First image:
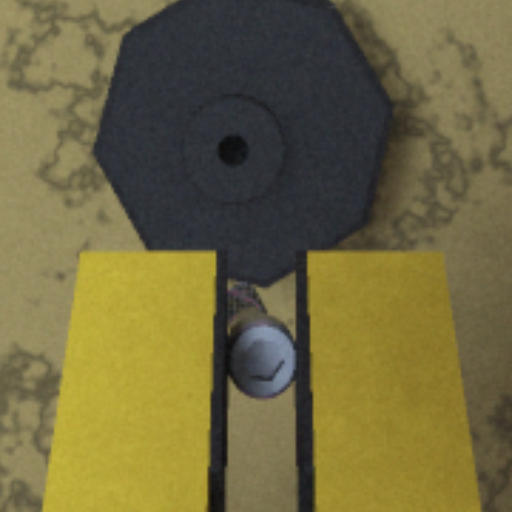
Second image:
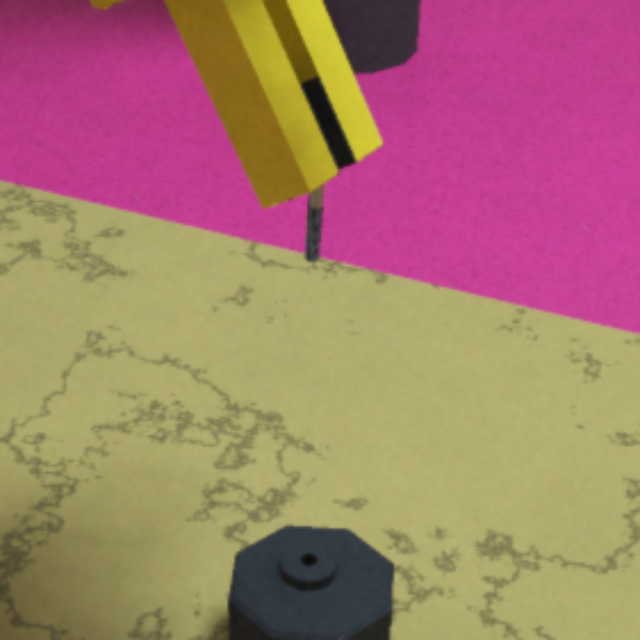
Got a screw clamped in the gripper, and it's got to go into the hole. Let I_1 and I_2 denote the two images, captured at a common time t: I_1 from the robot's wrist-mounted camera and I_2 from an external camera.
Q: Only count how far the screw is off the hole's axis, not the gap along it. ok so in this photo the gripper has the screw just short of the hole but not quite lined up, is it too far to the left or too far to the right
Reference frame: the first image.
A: too far to the right
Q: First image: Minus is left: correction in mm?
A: -2.2 mm
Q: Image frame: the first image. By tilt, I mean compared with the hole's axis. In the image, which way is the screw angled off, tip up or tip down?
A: Tip down
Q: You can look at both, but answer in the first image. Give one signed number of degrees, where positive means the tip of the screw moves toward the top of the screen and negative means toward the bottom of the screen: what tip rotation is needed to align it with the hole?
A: 5
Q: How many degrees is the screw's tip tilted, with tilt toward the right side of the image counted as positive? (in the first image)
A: -4°
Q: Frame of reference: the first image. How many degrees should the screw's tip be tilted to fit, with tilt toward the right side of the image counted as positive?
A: 4°
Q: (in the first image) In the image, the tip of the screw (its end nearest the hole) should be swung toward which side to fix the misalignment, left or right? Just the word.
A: right
